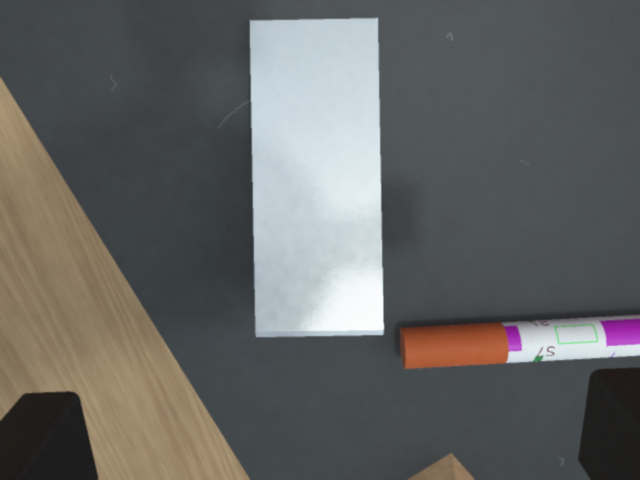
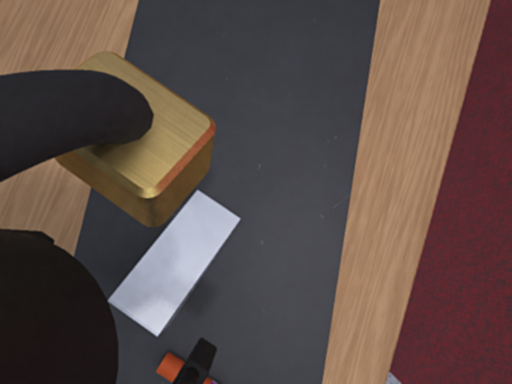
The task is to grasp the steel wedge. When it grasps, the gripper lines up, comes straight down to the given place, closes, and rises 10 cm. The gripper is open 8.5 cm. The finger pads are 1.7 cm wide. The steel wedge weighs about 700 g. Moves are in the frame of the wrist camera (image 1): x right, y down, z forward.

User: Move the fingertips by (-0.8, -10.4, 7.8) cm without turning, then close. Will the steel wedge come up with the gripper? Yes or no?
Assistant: No

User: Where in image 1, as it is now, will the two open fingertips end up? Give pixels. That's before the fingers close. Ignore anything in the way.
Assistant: (171, 22) and (437, 8)
